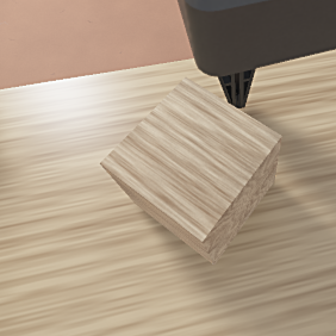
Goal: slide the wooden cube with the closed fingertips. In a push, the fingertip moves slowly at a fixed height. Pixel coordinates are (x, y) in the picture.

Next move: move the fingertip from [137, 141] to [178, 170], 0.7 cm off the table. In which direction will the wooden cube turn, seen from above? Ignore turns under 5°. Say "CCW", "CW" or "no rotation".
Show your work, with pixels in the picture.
In the picture, it goes mostly right.
The center of mass is at [200, 173]. Projected to the push's height, it's at [204, 187].
The push's line passes through the center of mass.
Pushing right, through the center of mass, slides it with almost no turn.
Answer: no rotation
